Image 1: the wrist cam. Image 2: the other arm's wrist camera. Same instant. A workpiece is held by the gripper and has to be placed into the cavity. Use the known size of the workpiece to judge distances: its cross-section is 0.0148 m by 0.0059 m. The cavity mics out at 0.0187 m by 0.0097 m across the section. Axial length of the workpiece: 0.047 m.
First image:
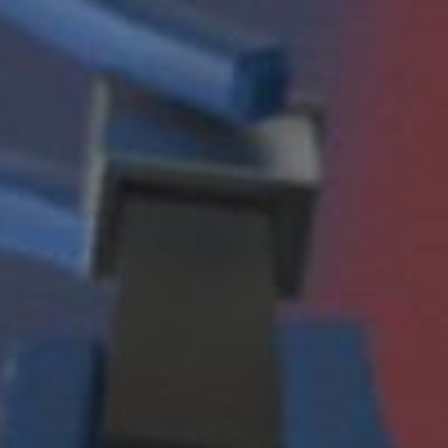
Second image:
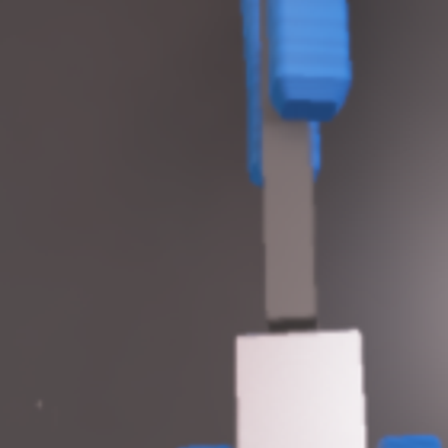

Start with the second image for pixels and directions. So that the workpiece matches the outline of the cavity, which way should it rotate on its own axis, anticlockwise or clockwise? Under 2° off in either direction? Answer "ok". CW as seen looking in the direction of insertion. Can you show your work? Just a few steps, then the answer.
Across its tip, its midline runs from (271, 340) to (318, 337)
Matched to the cavity, that would run from (271, 340) to (318, 337)
So it's rolled about 0°
So: ok
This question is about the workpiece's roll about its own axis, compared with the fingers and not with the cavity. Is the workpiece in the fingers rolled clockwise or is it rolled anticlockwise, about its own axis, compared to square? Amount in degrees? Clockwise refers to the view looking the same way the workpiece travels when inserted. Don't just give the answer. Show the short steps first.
Across its tip, its midline runs from (271, 340) to (318, 337)
Square in the fingers, that would run from (271, 338) to (317, 339)
So it's rolled about 12° clockwise
So: clockwise, 12°
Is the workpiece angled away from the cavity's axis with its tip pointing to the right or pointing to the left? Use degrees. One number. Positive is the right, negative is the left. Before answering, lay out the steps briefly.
Tip at (294, 339)
20 mm back along its center line: (289, 193)
If it were straight, that would be at (289, 193)
The difference has a component of 0.0 px to the left
At about 7.65 px/mm, that's 0.0 / 7.65 = 0.0 mm
Its tail end leans asin(0.0 / 20) = 0° that way
So: 0
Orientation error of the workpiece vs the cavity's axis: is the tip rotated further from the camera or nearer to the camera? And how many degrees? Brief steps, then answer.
Tip at (294, 339)
20 mm back along its center line: (289, 193)
If it were straight, that would be at (289, 193)
The difference has a component of 0.3 px further from the camera
At about 3.19 px/mm, that's 0.3 / 3.19 = 0.1 mm
Its tail end leans asin(0.1 / 20) = 0° that way
So: 0°
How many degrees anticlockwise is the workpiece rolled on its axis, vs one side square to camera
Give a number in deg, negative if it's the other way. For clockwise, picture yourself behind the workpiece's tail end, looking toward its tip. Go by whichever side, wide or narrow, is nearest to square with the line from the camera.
-3
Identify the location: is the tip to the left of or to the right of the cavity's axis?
left
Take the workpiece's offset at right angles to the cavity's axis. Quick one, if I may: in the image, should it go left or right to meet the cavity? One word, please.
right
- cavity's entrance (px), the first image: (200, 230)
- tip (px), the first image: (193, 231)
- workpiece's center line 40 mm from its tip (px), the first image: (190, 428)
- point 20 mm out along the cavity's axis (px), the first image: (199, 315)
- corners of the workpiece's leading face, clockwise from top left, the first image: (125, 196), (268, 214), (260, 265), (118, 249)
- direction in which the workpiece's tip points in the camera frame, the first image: [-0.03, -0.28, 0.96]
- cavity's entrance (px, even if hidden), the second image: (302, 360)
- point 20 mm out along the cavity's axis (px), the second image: (297, 214)
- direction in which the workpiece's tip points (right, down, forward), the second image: [0.05, 0.92, -0.40]
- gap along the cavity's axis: 2.6 mm
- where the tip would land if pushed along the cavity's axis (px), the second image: (295, 359)
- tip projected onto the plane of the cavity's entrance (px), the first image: (193, 221)
